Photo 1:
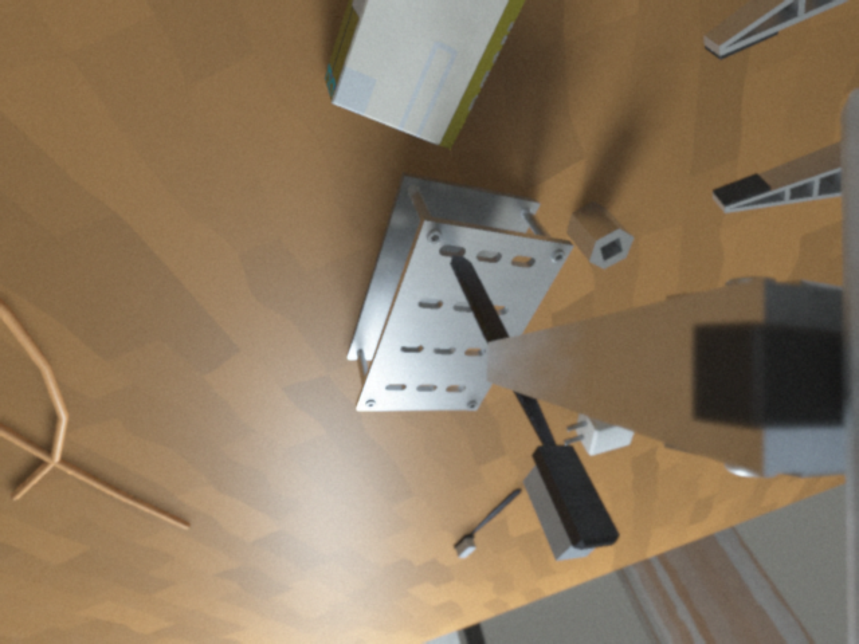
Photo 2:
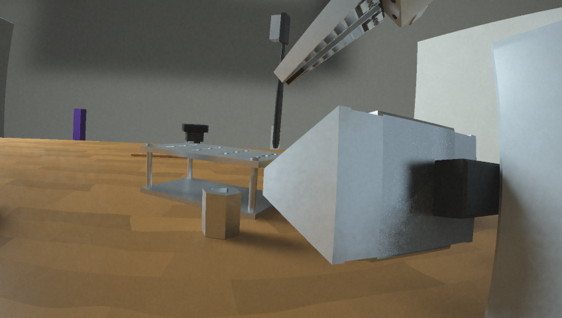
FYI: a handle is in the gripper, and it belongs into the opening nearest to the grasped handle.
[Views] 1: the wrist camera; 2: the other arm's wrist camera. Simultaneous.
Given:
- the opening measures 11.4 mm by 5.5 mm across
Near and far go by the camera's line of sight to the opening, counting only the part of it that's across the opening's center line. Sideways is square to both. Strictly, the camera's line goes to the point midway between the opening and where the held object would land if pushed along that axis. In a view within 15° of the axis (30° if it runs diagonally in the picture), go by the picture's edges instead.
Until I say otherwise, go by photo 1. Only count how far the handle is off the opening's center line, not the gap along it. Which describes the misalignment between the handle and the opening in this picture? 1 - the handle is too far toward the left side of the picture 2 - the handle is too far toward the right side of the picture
2
